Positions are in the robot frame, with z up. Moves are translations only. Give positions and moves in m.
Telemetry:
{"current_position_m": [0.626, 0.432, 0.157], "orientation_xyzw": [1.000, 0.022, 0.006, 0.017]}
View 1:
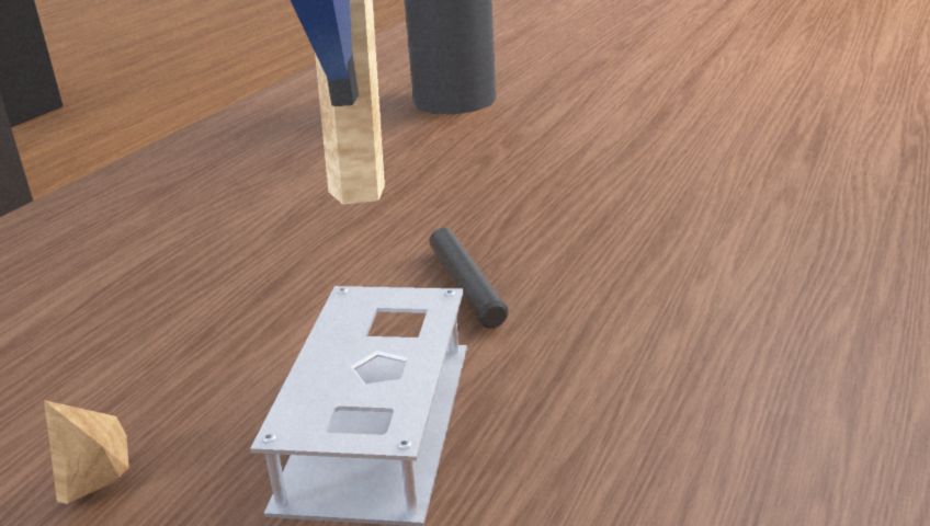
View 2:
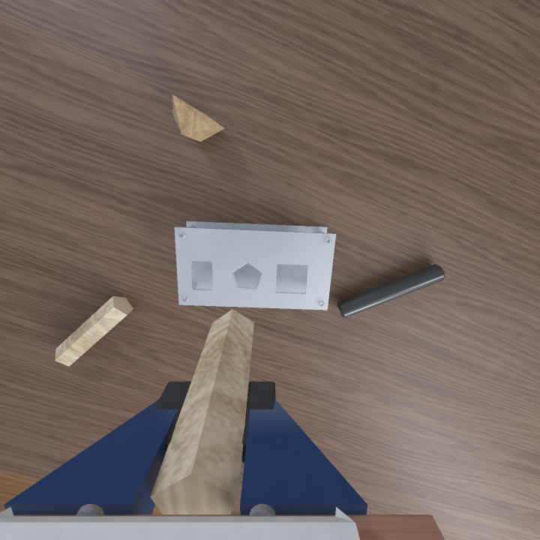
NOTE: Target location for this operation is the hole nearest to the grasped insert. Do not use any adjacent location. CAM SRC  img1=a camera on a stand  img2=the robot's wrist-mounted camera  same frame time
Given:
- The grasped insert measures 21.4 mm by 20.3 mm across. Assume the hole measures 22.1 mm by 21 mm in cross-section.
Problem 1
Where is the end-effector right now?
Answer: [0.626, 0.432, 0.157]

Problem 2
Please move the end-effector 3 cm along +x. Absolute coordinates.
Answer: [0.656, 0.432, 0.157]
